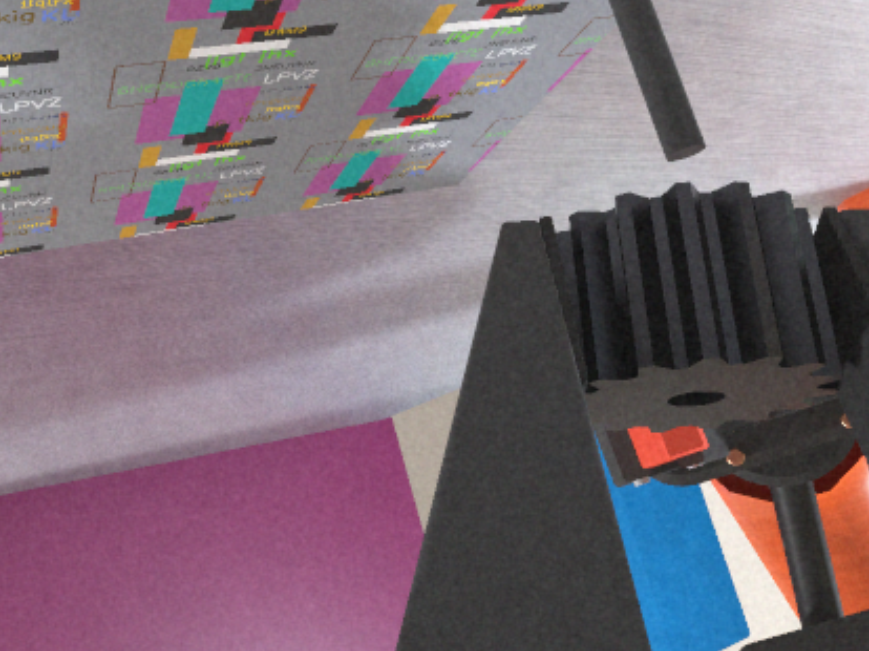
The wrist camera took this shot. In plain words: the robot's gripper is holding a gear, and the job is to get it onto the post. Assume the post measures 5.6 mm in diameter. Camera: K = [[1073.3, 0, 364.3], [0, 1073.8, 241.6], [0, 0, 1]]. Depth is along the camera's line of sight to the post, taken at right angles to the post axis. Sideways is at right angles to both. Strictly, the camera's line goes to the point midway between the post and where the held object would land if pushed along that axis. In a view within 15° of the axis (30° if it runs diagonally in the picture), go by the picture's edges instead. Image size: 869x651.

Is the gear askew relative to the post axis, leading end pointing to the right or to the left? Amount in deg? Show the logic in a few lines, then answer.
Leading end at [671, 239]
20 mm back along its center line: [694, 387]
If it were straight, that would be at [723, 386]
The difference has a component of 26.6 px to the left
At about 8.26 px/mm, that's 26.6 / 8.26 = 3.2 mm
Its rear end leans asin(3.2 / 20) = 9° that way, so its leading end points to the right
Final answer: 9 degrees right
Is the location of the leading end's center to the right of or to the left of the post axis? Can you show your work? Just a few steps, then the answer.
Leading end at [671, 239], post at [686, 153]
Gap along the axis ≈ 12.0 mm
Pushed straight on, it lands at [641, 156]
Its miss has a component of 43.1 px to the left
Scale that way ≈ 7.64 px/mm
Offset = 43.1 / 7.64 = 5.6 mm
Final answer: Left
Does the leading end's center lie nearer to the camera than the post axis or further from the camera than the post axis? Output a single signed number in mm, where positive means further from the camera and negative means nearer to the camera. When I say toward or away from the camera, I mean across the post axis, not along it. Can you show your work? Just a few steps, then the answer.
Leading end at [671, 239], post at [686, 153]
Gap along the axis ≈ 12.0 mm
Pushed straight on, it lands at [641, 156]
Its miss has a component of 11.8 px nearer to the camera
Scale that way ≈ 1.8 px/mm
Offset = 11.8 / 1.8 = 6.6 mm
Final answer: -6.6
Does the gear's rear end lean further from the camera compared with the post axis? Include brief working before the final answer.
If it were straight, the gear would be seen about 80° from end-on
It's seen about 68° from end-on
Its rear end leans 80 - 68 = 12° nearer to the camera, so its leading end points further from the camera
Final answer: No
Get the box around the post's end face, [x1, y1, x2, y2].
[666, 144, 706, 161]
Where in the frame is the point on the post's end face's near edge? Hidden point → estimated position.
[684, 148]
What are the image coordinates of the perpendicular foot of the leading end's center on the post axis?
[715, 233]
